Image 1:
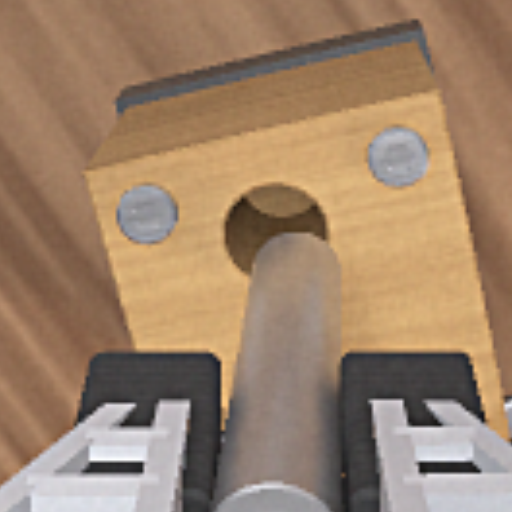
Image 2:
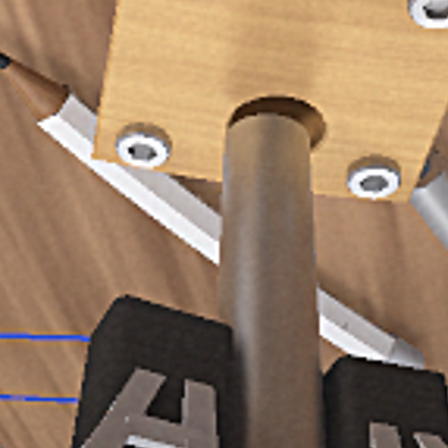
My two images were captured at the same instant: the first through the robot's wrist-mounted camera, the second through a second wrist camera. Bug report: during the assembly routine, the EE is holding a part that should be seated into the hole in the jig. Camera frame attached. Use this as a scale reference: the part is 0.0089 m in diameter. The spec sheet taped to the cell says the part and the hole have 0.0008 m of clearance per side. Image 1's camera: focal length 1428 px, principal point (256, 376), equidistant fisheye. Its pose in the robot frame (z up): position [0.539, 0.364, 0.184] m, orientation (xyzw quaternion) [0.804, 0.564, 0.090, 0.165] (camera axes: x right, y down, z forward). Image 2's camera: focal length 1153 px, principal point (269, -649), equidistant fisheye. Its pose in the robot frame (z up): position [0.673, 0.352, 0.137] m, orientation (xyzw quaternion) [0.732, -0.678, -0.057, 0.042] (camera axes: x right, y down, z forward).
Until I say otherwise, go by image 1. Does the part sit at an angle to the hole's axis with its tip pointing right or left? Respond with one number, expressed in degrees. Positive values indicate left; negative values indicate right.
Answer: -1

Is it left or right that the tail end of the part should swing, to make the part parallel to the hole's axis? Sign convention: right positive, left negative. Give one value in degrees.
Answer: 1

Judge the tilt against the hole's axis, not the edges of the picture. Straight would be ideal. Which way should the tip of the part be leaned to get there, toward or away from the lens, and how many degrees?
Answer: Away from the lens, 3°

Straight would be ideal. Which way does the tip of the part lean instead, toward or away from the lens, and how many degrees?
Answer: Toward the lens, 3°

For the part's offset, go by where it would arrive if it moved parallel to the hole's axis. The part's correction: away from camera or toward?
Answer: Toward the camera.
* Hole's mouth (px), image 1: (275, 235)
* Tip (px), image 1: (296, 274)
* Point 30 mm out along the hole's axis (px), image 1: (265, 336)
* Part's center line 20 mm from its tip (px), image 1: (289, 354)
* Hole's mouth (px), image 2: (277, 129)
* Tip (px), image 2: (266, 142)
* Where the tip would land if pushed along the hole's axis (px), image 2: (268, 110)
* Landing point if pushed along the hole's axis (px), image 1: (297, 259)

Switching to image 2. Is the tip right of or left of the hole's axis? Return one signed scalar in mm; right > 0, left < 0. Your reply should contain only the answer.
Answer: -1.0

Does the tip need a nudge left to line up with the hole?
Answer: No
